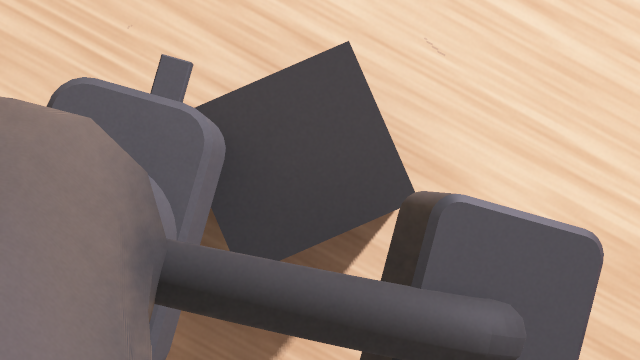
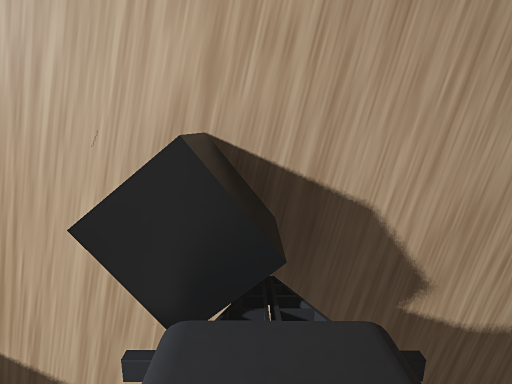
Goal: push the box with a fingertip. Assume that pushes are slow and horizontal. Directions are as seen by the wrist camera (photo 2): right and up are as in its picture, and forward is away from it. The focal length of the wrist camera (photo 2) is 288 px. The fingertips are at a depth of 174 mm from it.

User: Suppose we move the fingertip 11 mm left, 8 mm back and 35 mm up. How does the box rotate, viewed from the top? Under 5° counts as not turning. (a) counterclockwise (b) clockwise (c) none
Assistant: a

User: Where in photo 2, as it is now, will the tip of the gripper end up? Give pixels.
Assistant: [248, 227]

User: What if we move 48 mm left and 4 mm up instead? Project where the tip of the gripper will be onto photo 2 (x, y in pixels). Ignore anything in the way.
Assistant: [187, 276]

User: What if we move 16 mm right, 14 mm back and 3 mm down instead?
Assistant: [295, 295]

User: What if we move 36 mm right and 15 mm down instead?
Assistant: [325, 308]
